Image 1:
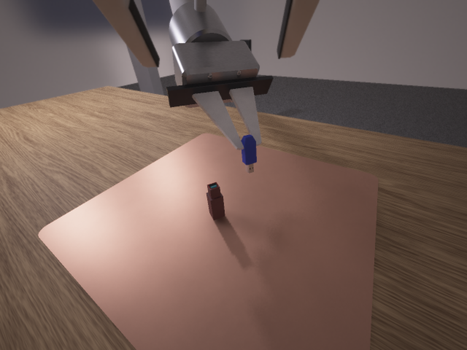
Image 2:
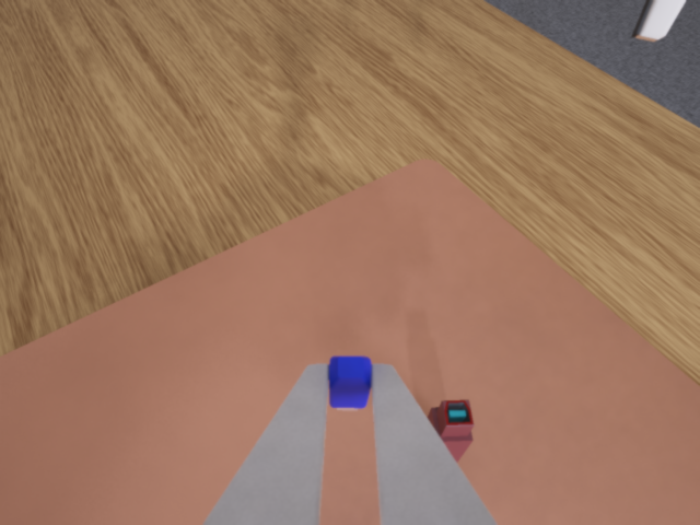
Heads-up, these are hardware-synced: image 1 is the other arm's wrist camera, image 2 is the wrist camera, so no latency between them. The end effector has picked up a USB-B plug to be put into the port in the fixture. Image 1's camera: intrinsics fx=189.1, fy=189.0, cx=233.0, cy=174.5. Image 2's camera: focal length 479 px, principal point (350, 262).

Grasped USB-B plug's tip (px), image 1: (250, 171)
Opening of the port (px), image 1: (213, 185)
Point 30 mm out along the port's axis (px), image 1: (210, 163)
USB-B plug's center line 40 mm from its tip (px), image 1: (248, 137)
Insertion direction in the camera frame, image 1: [0.04, 0.80, 0.60]
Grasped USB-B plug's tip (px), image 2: (347, 401)
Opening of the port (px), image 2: (457, 412)
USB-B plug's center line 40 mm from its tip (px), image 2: (350, 369)
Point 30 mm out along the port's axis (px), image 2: (474, 382)
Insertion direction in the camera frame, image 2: [-0.02, 0.60, 0.80]
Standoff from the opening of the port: 6.6 mm
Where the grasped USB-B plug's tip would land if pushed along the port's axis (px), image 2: (347, 407)
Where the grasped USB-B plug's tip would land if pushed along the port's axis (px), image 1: (250, 176)
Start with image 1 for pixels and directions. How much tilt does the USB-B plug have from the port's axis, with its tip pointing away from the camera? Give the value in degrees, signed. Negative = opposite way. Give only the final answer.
-6.1
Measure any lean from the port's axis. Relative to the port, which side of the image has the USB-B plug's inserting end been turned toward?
Right
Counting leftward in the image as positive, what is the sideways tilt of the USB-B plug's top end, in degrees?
3.4°
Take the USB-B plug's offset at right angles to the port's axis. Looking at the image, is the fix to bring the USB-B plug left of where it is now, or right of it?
The fix is to bring it left.
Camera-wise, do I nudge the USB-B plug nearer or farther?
nearer
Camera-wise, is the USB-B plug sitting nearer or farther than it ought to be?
farther
